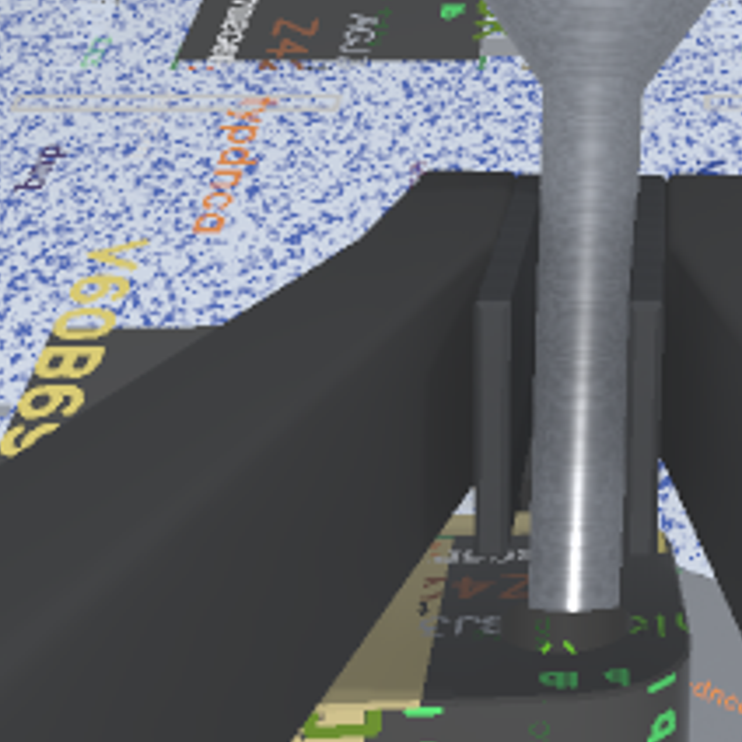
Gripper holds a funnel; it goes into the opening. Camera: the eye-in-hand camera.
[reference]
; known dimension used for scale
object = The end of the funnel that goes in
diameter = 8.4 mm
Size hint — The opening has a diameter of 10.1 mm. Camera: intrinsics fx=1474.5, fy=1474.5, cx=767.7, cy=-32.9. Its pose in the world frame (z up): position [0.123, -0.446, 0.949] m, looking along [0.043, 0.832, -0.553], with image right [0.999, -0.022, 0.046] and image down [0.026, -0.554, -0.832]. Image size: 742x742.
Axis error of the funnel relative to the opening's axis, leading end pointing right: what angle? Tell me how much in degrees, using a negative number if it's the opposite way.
-1
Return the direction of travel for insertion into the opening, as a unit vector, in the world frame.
[0.00, -0.57, -0.82]
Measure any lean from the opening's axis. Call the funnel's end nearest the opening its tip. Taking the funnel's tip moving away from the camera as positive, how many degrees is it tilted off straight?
-18°
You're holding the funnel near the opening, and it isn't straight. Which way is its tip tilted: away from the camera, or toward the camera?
toward
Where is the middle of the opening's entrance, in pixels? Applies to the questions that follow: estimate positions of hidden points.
(564, 622)
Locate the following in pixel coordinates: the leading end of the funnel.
(573, 606)
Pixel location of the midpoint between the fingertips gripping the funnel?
(590, 274)
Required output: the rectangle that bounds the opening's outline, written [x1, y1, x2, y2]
[496, 595, 632, 652]
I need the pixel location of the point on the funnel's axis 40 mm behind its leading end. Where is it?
(593, 86)
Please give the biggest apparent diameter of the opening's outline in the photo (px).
136 px
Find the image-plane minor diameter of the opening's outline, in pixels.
57 px
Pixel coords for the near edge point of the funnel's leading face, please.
(573, 610)
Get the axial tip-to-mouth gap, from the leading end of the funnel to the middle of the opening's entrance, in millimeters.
1.2 mm
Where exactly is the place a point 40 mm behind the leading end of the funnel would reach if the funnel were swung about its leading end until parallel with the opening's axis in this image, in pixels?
(587, 70)
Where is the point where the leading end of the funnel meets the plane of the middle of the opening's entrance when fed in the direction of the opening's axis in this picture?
(573, 622)
